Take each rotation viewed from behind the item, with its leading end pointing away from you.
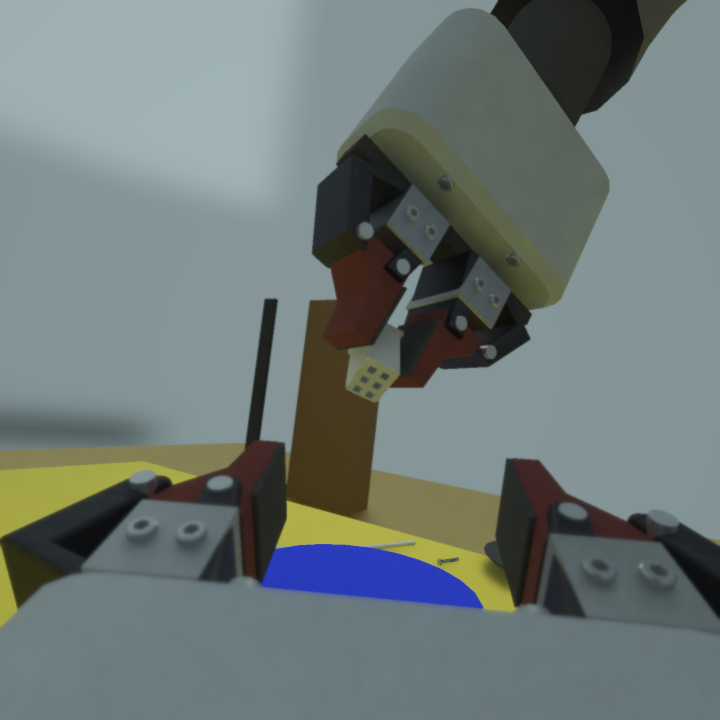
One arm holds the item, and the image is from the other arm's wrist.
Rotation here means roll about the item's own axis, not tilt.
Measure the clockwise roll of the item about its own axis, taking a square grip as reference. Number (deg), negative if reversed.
15
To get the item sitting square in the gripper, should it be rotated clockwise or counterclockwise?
counterclockwise
